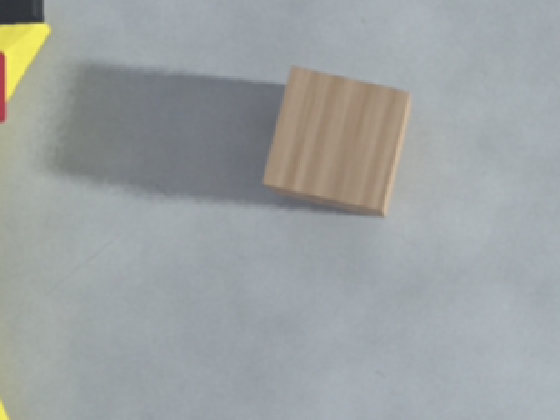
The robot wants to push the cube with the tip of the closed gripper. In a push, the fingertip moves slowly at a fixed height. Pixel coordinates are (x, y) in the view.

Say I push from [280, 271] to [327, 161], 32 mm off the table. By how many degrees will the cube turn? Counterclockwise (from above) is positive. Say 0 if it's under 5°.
0
